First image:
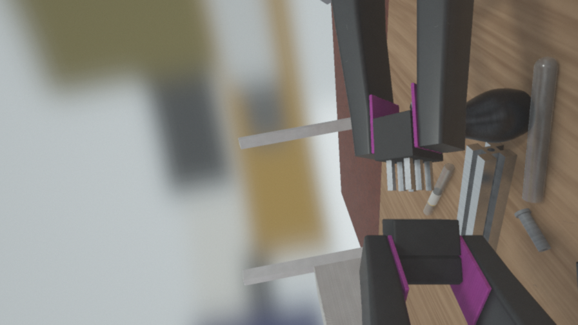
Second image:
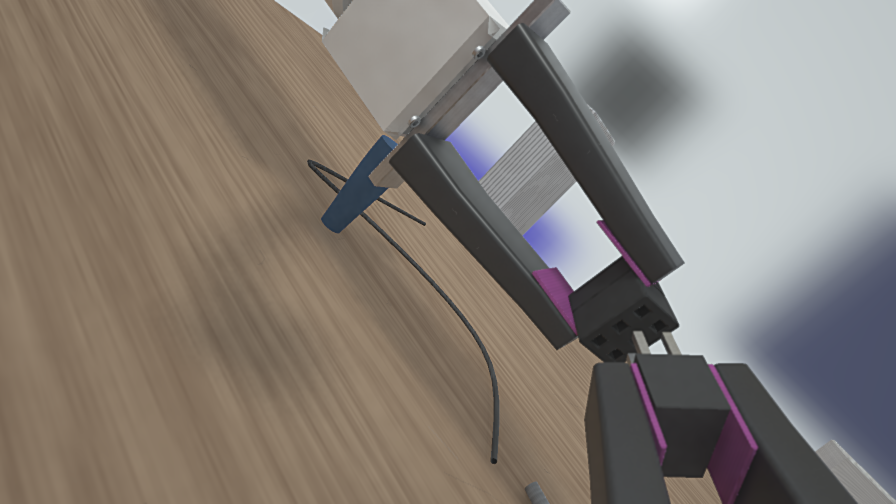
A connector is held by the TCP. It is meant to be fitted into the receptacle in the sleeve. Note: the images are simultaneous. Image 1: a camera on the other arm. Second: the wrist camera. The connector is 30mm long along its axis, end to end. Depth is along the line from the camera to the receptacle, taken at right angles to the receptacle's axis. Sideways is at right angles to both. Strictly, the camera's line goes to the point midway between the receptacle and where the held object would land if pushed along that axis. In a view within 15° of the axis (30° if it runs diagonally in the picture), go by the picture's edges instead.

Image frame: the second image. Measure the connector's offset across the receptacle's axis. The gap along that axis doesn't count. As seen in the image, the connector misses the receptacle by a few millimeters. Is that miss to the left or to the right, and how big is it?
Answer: To the right, 2.1 mm
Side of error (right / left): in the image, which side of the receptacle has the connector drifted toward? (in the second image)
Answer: Right
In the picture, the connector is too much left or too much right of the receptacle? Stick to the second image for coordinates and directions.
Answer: Too much right
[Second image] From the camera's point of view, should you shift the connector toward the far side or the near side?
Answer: The far side
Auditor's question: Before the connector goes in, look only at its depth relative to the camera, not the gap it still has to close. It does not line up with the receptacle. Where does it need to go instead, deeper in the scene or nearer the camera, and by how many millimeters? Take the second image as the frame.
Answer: Deeper in the scene, 1.0 mm
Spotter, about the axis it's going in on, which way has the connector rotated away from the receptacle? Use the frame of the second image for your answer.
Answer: Counterclockwise
